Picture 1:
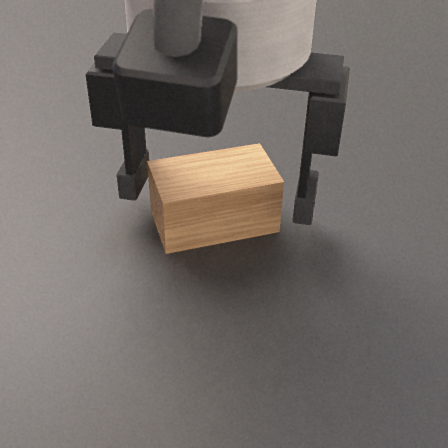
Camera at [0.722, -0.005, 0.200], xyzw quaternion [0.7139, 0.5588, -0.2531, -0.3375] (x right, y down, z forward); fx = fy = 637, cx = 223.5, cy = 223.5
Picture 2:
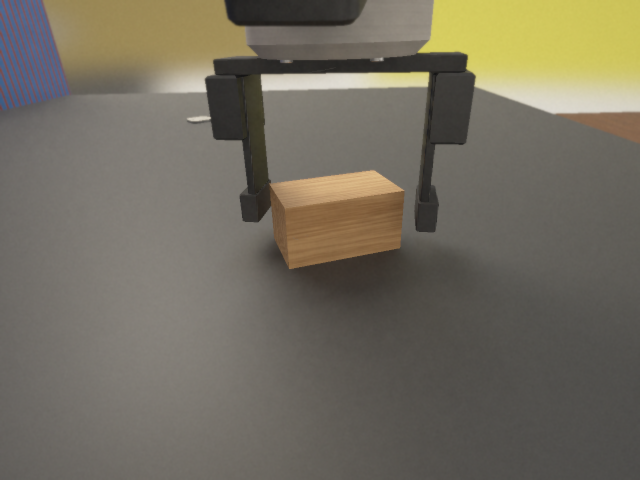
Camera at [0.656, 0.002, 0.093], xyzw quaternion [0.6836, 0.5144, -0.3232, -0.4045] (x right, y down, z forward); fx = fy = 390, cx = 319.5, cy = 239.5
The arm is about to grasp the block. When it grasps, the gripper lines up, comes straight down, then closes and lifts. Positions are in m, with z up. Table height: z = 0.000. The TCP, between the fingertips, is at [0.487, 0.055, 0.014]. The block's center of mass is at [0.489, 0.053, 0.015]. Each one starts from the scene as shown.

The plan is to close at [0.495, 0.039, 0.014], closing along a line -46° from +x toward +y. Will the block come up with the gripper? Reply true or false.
false

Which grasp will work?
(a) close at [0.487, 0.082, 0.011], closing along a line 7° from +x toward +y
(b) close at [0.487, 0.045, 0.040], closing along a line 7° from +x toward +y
(a)

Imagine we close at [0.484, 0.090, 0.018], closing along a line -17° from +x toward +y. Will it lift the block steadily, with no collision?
No
